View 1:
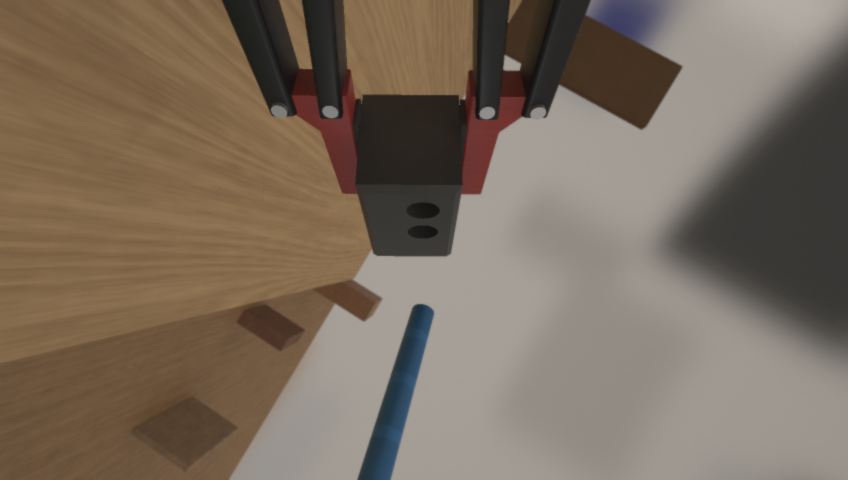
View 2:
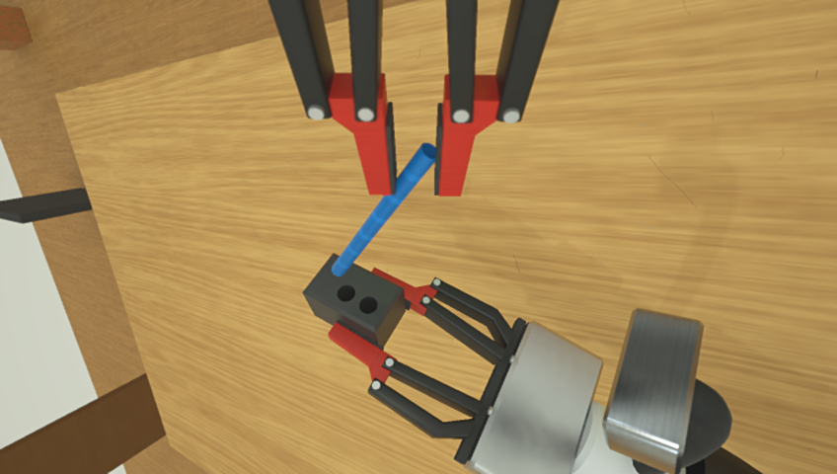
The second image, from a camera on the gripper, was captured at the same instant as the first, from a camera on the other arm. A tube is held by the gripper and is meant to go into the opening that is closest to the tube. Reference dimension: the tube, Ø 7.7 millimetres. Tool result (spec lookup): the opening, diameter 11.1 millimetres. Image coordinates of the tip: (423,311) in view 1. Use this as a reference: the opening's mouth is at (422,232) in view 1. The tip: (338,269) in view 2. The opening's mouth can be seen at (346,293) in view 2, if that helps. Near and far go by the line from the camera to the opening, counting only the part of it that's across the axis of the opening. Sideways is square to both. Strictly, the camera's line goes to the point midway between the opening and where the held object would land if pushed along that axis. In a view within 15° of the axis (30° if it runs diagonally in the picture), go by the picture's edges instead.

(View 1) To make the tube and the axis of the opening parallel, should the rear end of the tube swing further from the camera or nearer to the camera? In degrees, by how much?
Further, 25°
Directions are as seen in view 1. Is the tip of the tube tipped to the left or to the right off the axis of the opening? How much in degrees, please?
Right, 13°
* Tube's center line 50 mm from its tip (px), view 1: (377,468)
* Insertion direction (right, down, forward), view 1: [0.00, -0.91, 0.42]
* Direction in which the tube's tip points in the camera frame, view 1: [0.22, -0.62, 0.75]
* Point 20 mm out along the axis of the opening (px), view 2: (340,277)
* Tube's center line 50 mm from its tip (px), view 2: (373,223)
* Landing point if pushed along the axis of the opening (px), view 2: (346,293)
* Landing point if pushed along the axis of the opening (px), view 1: (423,232)
